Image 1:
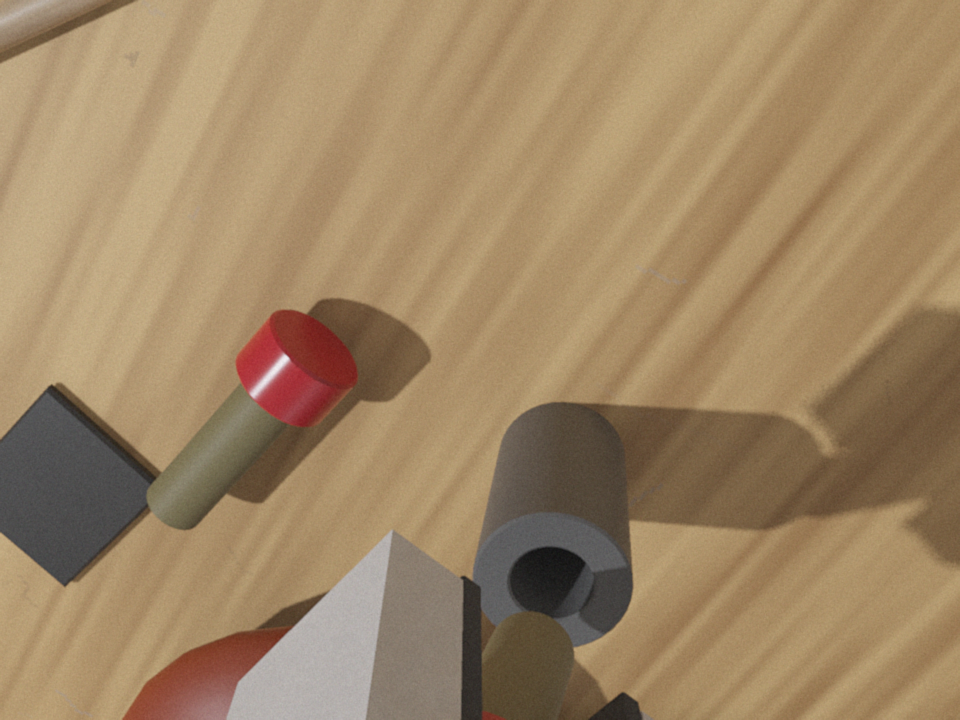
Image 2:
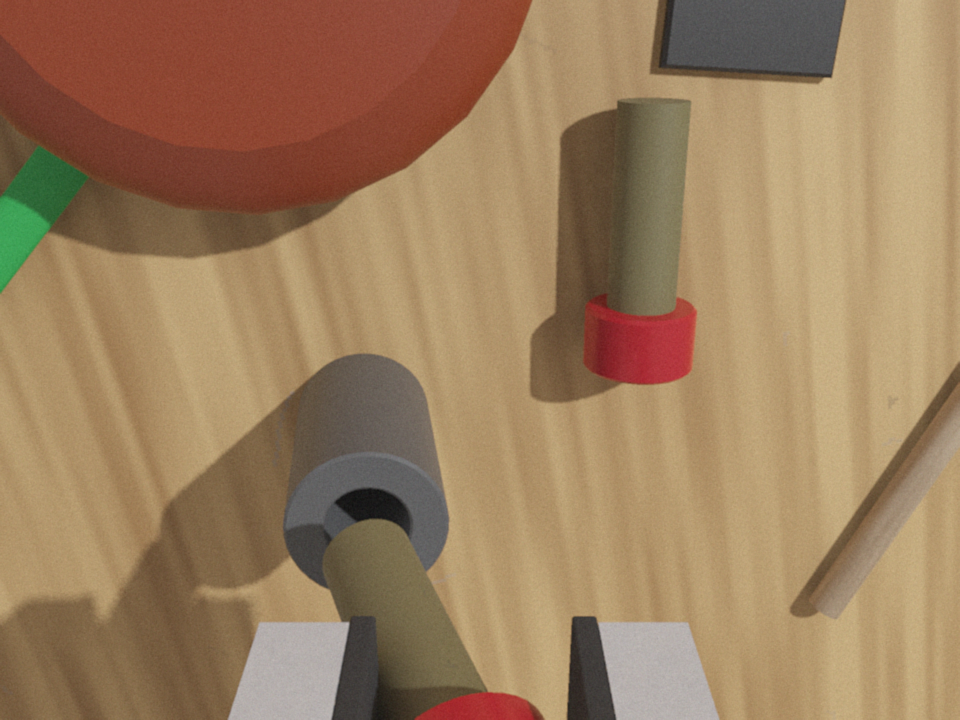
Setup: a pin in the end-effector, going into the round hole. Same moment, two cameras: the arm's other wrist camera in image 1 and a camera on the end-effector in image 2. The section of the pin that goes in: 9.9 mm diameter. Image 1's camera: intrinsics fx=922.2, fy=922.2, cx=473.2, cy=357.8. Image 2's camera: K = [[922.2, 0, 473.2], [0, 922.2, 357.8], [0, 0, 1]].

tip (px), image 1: (531, 652)
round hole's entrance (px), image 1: (551, 584)
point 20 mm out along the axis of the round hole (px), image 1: (543, 695)
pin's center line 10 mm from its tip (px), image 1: (515, 693)
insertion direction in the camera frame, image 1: [0.12, -0.35, 0.93]
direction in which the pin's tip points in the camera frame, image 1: [0.24, -0.11, 0.97]
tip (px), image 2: (366, 557)
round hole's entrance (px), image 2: (367, 528)
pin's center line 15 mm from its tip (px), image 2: (408, 650)
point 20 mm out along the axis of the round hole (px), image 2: (370, 630)
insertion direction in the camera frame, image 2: [-0.12, -0.35, 0.93]
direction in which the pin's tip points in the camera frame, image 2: [-0.36, -0.41, 0.84]
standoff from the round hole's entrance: 10.7 mm
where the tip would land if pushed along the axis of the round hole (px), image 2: (365, 508)
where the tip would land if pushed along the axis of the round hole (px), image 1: (537, 597)
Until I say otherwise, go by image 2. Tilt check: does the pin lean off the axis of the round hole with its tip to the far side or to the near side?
near side
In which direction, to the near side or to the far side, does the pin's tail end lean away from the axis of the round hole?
far side
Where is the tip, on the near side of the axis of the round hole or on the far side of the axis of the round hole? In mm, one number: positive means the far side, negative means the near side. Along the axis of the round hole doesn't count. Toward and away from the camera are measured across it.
-2.7
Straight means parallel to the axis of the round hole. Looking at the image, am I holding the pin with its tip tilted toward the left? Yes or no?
Yes
